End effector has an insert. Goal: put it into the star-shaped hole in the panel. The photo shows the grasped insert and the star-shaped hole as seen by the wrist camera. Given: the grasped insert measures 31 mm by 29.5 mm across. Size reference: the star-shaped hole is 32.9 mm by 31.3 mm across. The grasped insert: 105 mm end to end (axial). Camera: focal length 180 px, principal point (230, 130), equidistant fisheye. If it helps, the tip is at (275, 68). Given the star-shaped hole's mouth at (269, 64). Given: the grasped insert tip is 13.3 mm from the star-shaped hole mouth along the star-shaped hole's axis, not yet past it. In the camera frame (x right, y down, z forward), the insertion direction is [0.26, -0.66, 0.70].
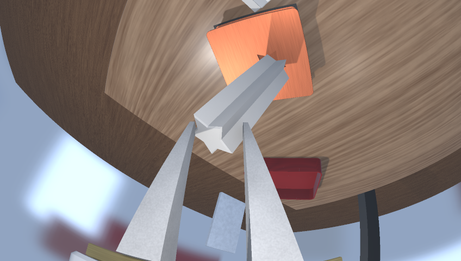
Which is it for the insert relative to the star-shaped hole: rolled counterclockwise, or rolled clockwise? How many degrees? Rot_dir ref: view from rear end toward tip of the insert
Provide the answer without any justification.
21 degrees clockwise
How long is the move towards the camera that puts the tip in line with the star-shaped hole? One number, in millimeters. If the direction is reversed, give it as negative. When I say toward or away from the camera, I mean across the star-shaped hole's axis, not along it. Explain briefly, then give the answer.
Tip at (275, 68), star-shaped hole at (269, 64)
Gap along the axis ≈ 13.3 mm
Pushed straight in, it lands at (275, 63)
Its miss has a component of 1.8 px closer to the camera
Scale that way ≈ 0.87 px/mm
Offset = 1.8 / 0.87 = 2.1 mm
=> -2.1
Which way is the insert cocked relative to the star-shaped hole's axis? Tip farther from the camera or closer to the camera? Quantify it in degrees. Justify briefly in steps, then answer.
Tip at (275, 68)
50 mm back along its center line: (252, 92)
If it were straight, that would be at (272, 94)
The difference has a component of 3.2 px farther from the camera
At about 1.13 px/mm, that's 3.2 / 1.13 = 2.8 mm
Its rear end leans asin(2.8 / 50) = 3° that way, so its tip points closer to the camera
=> 3 degrees closer
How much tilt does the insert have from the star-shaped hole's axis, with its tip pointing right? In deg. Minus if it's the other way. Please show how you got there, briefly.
Tip at (275, 68)
50 mm back along its center line: (252, 92)
If it were straight, that would be at (272, 94)
The difference has a component of 19.7 px left
At about 1.32 px/mm, that's 19.7 / 1.32 = 14.9 mm
Its rear end leans asin(14.9 / 50) = 17° that way, so its tip points right
=> +17
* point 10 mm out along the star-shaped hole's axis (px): (269, 68)
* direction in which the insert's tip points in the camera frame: [0.53, -0.61, 0.58]
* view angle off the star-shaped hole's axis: 21 degrees
